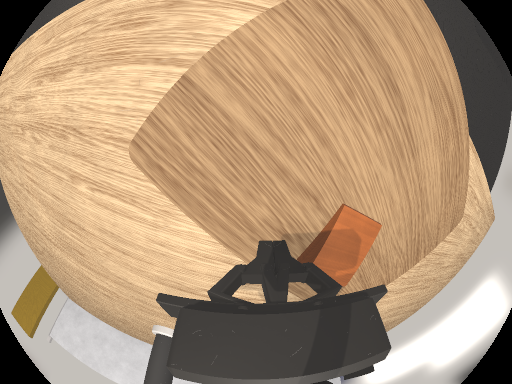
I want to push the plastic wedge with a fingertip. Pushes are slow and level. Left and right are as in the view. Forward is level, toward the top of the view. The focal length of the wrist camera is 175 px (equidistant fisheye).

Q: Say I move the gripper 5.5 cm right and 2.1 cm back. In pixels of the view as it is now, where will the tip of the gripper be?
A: (333, 259)

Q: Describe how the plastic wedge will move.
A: It slides along with almost no turn.
